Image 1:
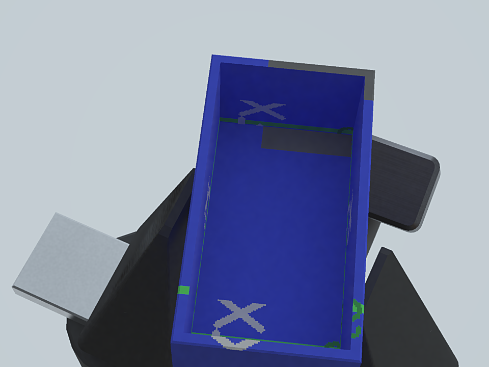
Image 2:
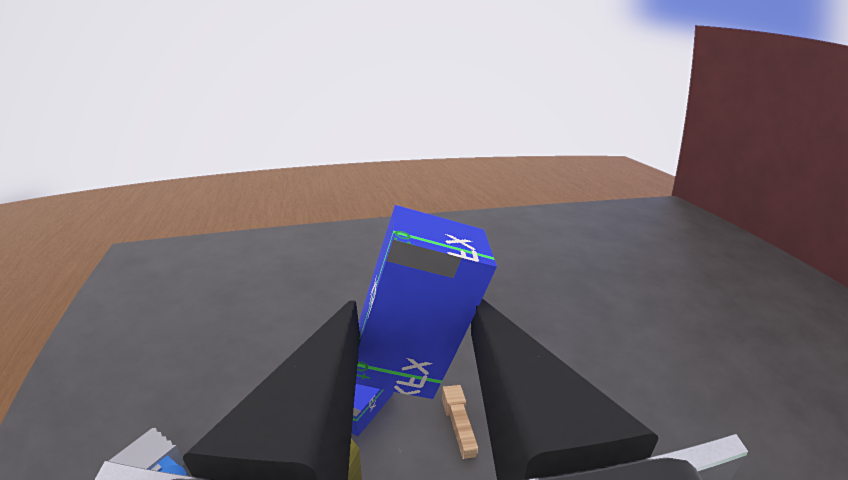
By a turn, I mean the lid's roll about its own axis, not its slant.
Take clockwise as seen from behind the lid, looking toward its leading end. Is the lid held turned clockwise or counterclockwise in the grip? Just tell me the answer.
clockwise
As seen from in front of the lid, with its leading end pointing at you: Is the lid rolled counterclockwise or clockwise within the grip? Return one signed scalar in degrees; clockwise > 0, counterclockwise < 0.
-19.0
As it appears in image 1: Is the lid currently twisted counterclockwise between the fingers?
yes
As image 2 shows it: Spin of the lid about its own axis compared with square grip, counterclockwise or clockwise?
clockwise
